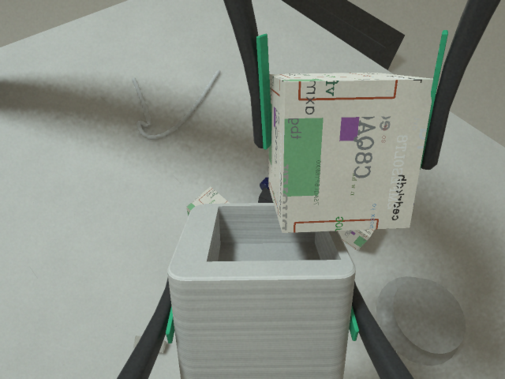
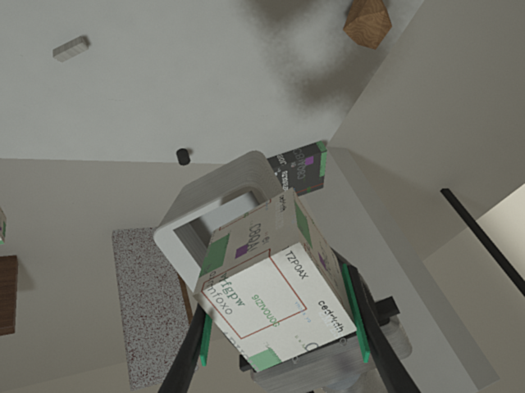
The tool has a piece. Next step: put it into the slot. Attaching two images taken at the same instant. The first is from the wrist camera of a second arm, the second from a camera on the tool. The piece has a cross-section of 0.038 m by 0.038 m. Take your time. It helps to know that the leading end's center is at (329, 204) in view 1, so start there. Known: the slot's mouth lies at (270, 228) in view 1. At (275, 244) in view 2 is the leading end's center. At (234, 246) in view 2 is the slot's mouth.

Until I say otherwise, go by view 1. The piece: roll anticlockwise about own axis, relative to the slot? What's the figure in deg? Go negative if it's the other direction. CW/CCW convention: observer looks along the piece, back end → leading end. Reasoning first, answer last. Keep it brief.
Across its leading end, its midline runs from (274, 206) to (382, 202)
Matched to the slot, that would run from (274, 205) to (384, 203)
So it's rolled about 3° anticlockwise
Answer: 3
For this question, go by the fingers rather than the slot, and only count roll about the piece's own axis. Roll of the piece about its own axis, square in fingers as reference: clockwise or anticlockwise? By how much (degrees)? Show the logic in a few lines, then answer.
Across its leading end, its midline runs from (274, 206) to (382, 202)
Square in the fingers, that would run from (278, 195) to (387, 214)
So it's rolled about 29° anticlockwise
Answer: 29° anticlockwise
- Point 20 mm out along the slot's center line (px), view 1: (270, 176)
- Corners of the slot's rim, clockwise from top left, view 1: (218, 206), (316, 204), (341, 259), (206, 261)
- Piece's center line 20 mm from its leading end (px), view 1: (333, 147)
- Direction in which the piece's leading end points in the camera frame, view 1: [0.01, 0.93, 0.36]
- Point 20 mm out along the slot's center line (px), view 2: (229, 272)
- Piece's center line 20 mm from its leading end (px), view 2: (275, 271)
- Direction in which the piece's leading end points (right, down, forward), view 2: [0.03, -0.40, 0.92]
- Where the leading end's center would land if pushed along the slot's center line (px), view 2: (275, 232)
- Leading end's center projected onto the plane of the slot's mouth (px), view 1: (327, 230)
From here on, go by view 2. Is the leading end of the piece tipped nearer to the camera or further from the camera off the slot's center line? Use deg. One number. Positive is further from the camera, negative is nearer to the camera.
0
